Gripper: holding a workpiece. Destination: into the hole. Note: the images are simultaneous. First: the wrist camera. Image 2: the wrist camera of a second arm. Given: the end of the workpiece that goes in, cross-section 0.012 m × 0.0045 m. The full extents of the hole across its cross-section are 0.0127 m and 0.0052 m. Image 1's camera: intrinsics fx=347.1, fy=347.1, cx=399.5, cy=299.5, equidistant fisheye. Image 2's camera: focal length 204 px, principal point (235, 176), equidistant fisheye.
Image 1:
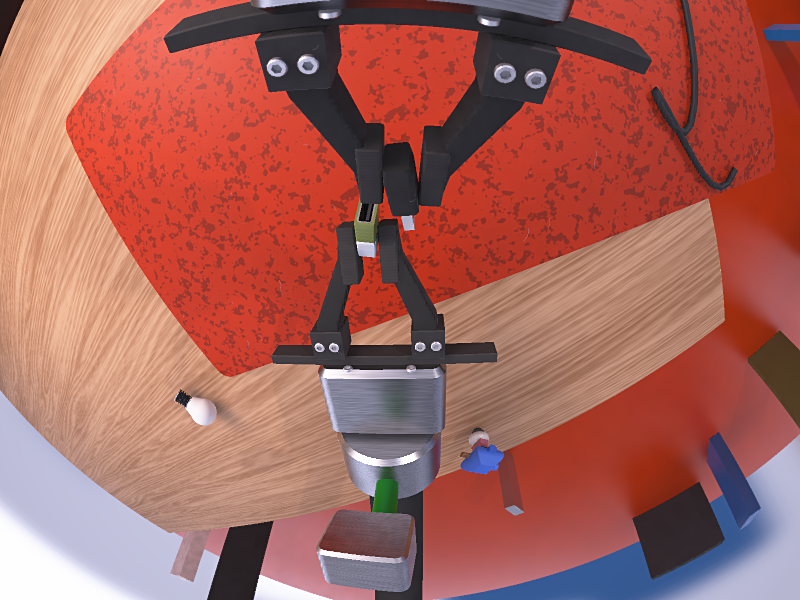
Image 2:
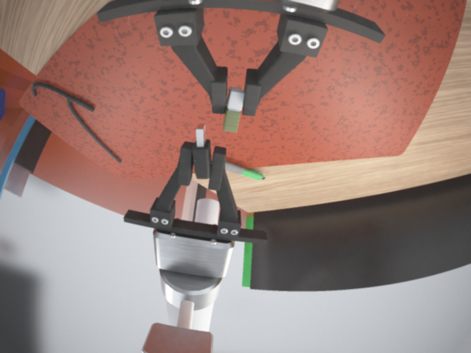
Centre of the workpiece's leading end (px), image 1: (409, 219)
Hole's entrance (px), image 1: (366, 210)
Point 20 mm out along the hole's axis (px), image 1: (364, 176)
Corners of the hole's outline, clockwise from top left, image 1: (363, 198), (375, 199), (370, 222), (358, 221)
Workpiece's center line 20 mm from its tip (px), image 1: (402, 185)
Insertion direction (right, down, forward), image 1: [-0.03, 0.42, 0.91]
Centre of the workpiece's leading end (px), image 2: (200, 126)
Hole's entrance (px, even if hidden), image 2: (229, 127)
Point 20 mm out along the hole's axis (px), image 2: (224, 155)
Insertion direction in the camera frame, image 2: [0.19, -0.85, -0.49]
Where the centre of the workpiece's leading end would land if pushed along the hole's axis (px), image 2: (200, 125)
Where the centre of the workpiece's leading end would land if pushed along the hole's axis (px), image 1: (409, 220)

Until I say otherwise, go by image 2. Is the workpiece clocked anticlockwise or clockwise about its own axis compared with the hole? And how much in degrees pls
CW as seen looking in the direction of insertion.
Anticlockwise, 4.3 deg

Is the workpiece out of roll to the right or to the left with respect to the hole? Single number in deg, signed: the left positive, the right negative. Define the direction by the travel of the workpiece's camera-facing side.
+4.3

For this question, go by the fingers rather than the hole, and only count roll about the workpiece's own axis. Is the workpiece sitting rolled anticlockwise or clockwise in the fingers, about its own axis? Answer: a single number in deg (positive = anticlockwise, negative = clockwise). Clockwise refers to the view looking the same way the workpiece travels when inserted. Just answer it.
-0.1

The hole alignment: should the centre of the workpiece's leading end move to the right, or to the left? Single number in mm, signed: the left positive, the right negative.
-18.5

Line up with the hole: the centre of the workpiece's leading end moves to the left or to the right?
Right

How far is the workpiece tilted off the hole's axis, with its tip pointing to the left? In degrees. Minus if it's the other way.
+10.8

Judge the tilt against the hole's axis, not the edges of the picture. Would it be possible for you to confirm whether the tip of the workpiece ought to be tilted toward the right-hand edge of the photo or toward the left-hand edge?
It ought to be tilted toward the right-hand edge.

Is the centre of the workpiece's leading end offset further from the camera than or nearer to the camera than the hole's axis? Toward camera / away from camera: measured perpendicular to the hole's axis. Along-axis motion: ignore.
Nearer

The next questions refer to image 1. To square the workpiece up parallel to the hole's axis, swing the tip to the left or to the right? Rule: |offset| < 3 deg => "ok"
Left
